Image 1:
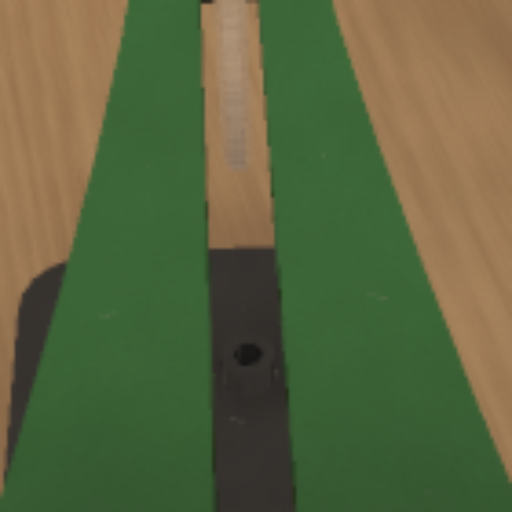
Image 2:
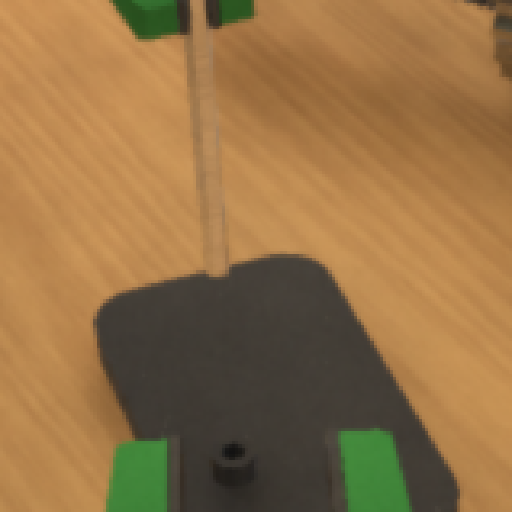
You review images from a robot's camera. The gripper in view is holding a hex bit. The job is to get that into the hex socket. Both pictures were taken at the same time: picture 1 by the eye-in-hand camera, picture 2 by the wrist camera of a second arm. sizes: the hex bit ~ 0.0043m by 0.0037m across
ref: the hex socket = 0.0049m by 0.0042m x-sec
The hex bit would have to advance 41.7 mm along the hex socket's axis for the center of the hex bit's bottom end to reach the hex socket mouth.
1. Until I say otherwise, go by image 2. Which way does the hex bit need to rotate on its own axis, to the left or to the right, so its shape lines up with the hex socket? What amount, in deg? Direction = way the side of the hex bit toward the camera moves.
Hard to tell from this view: somewhere between 14° left and 24° right. A closer look or another angle would help.

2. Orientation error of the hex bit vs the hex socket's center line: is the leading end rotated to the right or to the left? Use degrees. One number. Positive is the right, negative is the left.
0
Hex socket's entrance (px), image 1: (248, 354)
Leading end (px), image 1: (238, 161)
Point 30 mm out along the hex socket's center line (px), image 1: (241, 220)
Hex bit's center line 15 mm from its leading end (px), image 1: (233, 82)
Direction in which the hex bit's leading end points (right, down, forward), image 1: [-0.01, 0.79, 0.62]
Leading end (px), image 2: (217, 270)
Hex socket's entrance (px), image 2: (233, 451)
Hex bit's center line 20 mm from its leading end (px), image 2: (208, 169)
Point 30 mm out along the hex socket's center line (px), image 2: (221, 324)
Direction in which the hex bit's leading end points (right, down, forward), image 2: [-0.01, 0.68, 0.73]
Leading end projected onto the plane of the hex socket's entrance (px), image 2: (233, 452)
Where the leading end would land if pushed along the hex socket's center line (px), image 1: (248, 352)
